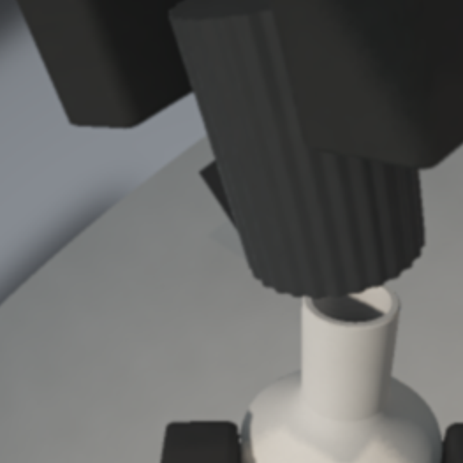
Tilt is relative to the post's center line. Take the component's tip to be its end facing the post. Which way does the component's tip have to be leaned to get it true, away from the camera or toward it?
Toward
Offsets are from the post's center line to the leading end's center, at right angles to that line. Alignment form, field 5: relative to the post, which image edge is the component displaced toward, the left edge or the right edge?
Left edge
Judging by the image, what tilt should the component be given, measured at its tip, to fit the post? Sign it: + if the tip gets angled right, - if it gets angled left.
-11°
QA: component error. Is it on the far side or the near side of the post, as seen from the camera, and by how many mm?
Near side, 8.1 mm
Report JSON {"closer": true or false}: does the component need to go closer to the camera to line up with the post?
{"closer": false}
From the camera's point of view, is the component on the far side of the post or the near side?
The near side
